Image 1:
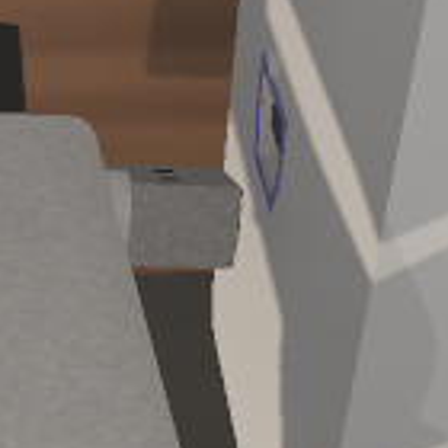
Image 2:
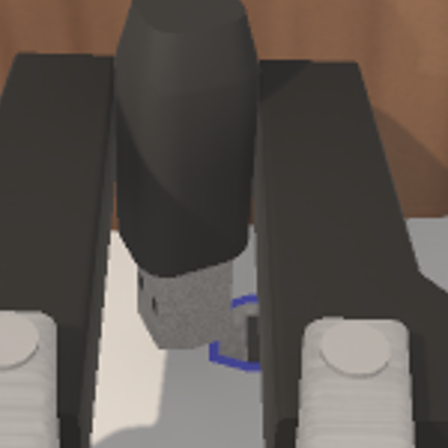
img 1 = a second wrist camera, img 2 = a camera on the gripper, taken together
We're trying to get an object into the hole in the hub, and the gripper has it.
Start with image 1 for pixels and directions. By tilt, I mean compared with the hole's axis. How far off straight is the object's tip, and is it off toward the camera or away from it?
3°, away from the camera

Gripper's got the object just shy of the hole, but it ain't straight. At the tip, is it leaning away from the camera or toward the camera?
Away

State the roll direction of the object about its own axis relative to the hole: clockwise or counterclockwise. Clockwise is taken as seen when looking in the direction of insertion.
Counterclockwise

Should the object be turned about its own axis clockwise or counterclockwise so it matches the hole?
Clockwise

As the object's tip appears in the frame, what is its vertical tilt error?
Tip tilted down

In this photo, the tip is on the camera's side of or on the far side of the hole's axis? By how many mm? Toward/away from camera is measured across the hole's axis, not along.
4.0 mm to the far side

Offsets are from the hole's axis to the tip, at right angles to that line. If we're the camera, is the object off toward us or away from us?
away from us

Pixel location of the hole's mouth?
[268, 136]

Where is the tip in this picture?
[229, 219]

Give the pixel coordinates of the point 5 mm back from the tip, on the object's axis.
[171, 217]

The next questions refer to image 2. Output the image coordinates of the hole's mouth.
[256, 331]

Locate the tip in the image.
[180, 322]

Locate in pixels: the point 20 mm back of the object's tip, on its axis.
[184, 174]

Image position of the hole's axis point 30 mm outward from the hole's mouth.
[245, 102]

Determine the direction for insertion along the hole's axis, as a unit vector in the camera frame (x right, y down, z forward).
[0.06, 0.78, 0.62]

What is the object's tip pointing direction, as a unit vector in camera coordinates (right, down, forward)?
[-0.03, 0.78, 0.62]

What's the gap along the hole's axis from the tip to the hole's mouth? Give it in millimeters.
2.7 mm

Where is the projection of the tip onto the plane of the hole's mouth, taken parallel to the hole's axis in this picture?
[182, 340]

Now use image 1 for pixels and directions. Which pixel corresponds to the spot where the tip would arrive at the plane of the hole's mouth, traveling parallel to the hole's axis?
[261, 217]

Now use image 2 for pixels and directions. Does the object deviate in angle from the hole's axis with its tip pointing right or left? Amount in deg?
5 deg left
